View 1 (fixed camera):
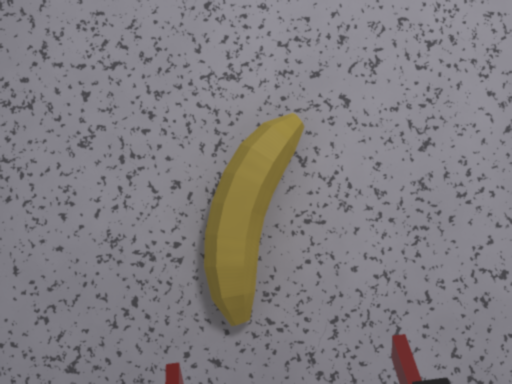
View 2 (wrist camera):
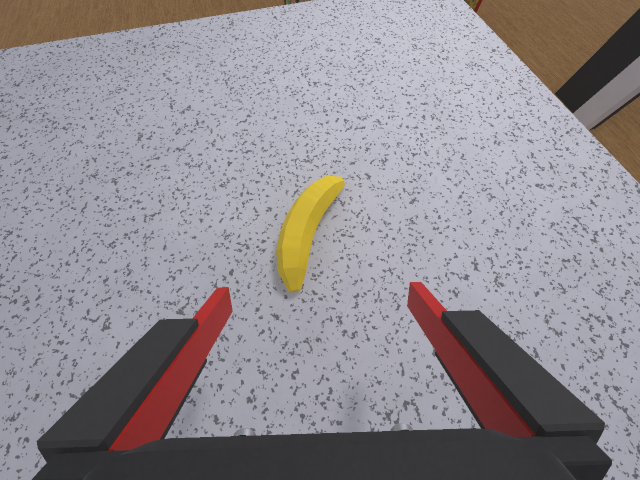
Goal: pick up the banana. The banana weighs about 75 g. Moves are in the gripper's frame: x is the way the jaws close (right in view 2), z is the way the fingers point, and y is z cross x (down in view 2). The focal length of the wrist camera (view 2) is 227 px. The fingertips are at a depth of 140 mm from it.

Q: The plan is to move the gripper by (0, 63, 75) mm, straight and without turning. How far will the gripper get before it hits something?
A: About 76 mm
